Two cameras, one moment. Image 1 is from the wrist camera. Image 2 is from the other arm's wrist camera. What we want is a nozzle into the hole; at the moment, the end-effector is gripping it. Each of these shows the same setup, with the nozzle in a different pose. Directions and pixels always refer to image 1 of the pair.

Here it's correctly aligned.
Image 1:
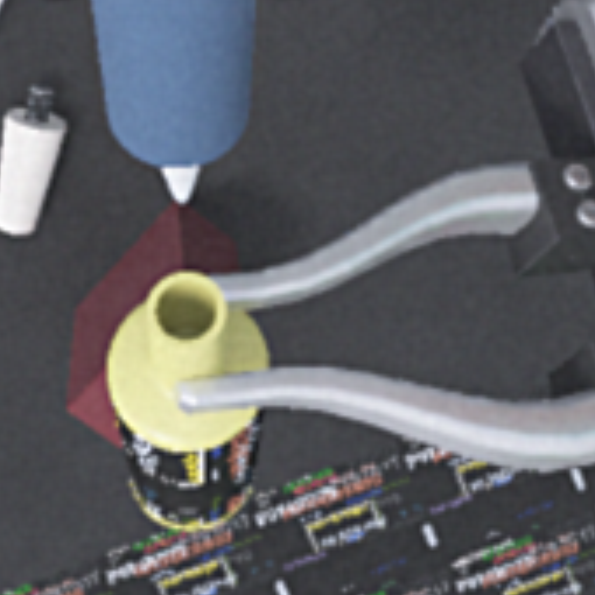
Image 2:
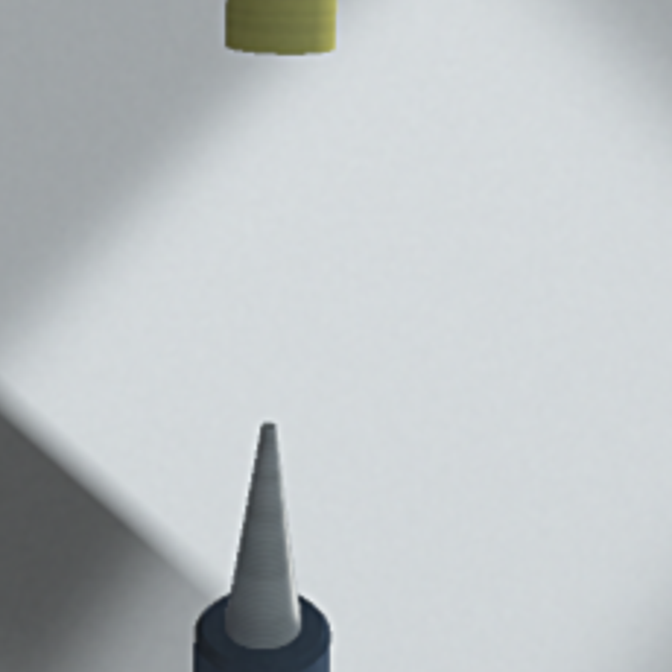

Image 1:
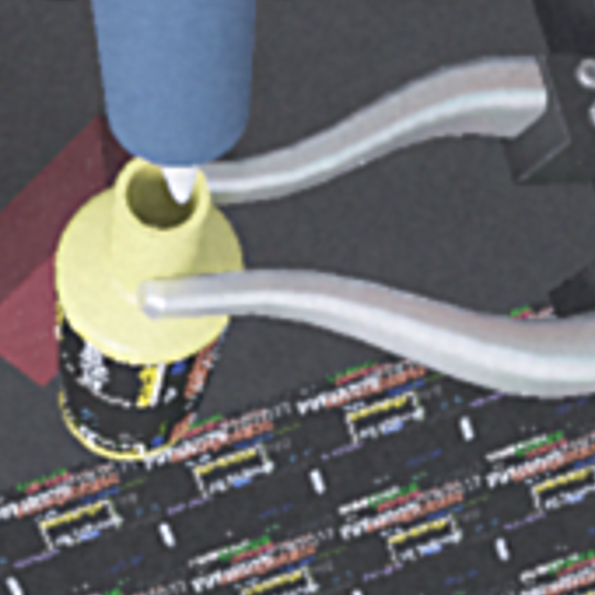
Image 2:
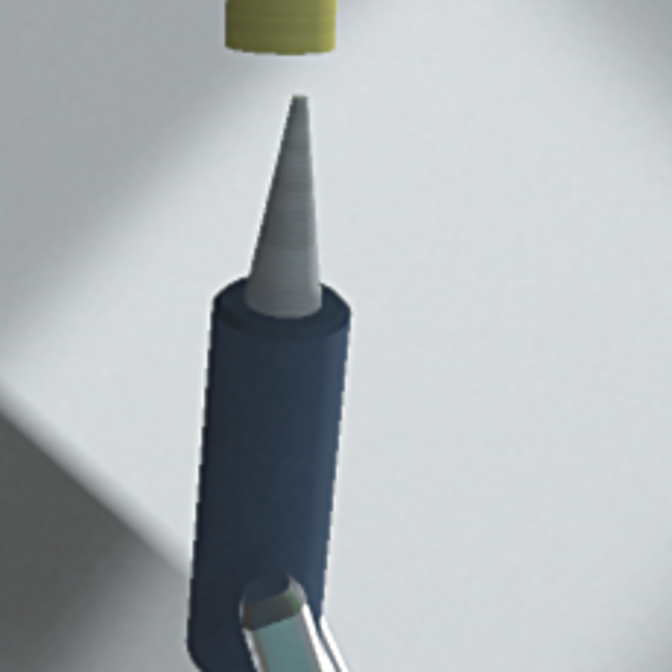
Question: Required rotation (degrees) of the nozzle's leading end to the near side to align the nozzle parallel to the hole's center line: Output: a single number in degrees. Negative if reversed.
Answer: -1
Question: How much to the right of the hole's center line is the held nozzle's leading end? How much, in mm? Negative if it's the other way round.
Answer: 3
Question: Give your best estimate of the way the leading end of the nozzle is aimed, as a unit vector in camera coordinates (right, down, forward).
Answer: [-0.03, 0.50, 0.87]
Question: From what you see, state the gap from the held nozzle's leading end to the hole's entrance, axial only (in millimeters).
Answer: 5 mm

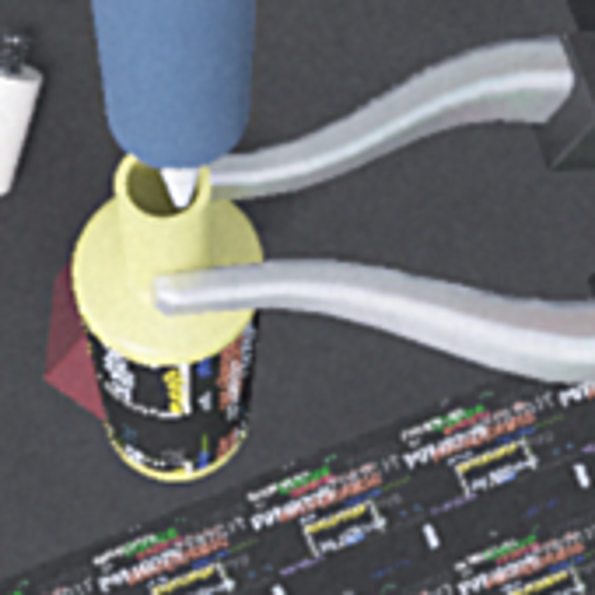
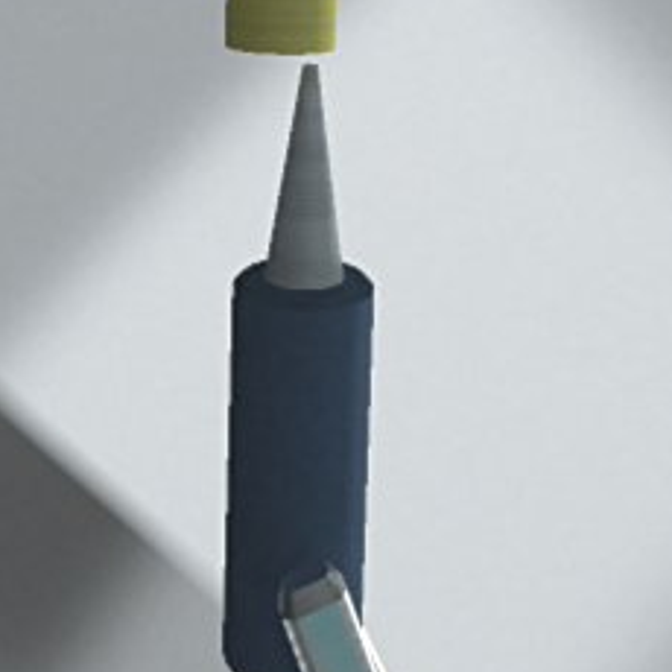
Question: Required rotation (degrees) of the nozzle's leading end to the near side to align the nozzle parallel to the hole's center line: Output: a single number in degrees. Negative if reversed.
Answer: 0
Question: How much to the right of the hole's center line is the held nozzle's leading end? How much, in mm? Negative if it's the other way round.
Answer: 2
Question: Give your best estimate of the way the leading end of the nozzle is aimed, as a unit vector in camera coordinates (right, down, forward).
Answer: [-0.03, 0.51, 0.86]
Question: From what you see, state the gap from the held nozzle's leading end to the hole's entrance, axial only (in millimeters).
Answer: 2 mm
